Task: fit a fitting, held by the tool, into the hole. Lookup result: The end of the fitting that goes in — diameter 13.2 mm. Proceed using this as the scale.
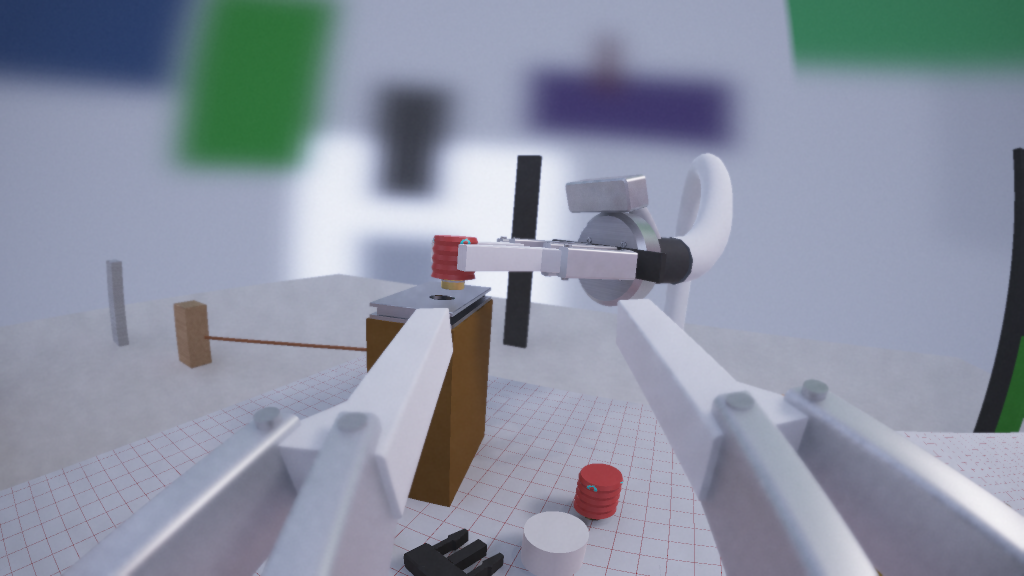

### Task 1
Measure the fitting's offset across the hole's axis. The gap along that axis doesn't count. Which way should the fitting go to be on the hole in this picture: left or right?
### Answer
left
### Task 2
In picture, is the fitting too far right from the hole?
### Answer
Yes
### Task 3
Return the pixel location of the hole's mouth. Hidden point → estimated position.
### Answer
(441, 297)
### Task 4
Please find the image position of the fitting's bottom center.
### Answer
(452, 288)
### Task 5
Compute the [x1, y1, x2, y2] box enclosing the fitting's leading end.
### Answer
[441, 286, 463, 290]
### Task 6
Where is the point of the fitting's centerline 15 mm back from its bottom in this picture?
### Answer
(454, 261)
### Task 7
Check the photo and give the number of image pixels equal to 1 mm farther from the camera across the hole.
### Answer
0.3
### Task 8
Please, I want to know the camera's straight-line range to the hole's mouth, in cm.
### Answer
23.3 cm
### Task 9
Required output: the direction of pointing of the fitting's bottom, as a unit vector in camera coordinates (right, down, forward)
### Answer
[-0.08, 0.99, 0.15]
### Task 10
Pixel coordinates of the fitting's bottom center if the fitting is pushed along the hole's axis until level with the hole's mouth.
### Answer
(452, 298)
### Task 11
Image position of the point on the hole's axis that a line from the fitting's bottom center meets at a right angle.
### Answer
(442, 287)
